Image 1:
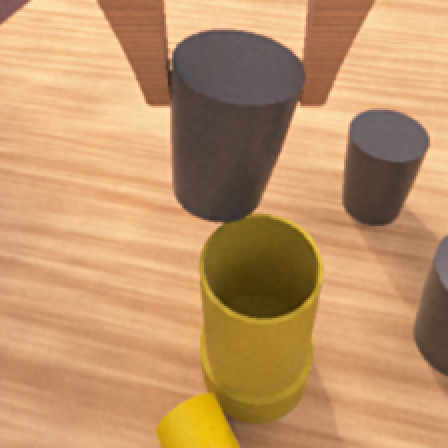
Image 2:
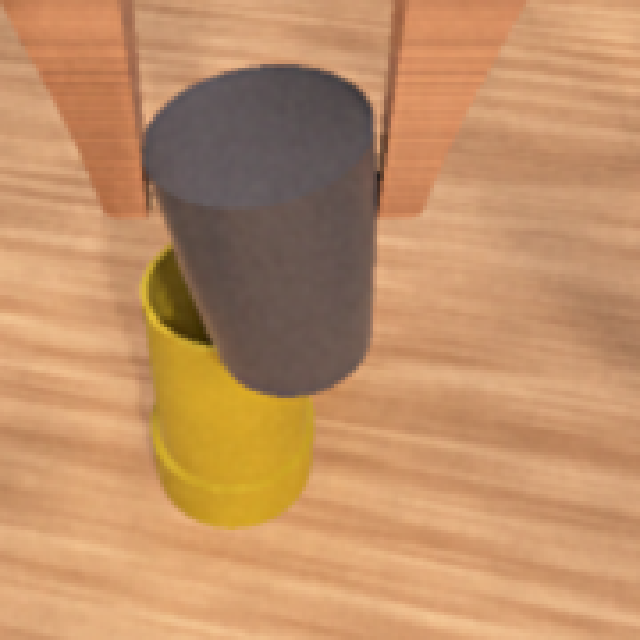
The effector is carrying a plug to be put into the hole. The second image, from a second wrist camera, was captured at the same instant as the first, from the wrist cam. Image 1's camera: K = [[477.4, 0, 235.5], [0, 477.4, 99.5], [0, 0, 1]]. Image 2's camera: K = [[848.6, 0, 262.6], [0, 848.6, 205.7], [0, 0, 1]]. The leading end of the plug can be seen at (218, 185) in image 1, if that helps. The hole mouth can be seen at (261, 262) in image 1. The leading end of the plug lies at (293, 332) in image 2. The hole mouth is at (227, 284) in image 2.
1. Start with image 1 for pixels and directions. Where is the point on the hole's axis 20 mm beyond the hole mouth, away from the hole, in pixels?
(263, 218)
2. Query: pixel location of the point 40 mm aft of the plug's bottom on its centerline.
(236, 80)
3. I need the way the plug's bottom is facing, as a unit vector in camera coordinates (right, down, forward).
[-0.14, 0.79, 0.60]
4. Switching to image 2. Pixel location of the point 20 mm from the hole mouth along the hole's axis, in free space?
(225, 211)
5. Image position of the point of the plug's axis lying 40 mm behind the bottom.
(262, 158)
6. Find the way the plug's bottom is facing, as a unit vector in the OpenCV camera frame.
[0.14, 0.74, 0.66]
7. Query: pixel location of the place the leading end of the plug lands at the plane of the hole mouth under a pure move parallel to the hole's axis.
(292, 365)
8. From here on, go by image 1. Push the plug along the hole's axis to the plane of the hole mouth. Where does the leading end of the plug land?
(218, 205)
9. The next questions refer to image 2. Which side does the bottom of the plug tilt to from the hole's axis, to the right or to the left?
right
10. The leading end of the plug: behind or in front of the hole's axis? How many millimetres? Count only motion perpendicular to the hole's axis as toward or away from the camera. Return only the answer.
in front, 20.8 mm
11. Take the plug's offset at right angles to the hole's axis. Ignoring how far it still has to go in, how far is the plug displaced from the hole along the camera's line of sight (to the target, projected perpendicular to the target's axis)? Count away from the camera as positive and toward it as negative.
-20.8 mm
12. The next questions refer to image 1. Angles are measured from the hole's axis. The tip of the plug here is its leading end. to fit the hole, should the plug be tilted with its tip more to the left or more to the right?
right
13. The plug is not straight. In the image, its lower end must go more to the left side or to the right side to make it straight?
right
